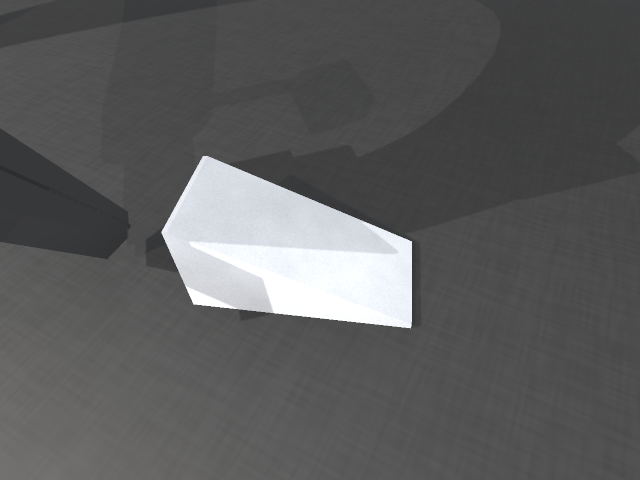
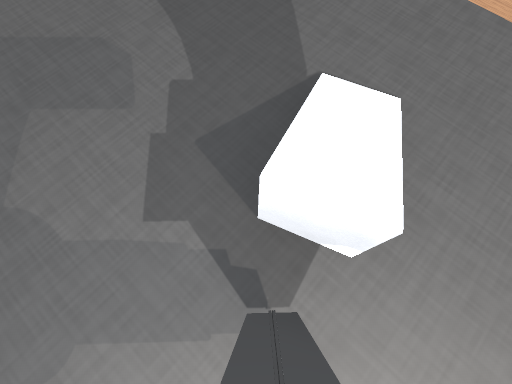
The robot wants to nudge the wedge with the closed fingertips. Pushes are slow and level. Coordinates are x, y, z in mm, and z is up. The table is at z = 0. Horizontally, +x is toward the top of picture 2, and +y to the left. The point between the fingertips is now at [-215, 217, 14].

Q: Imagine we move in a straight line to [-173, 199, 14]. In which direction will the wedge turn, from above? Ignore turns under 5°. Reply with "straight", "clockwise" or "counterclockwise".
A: straight
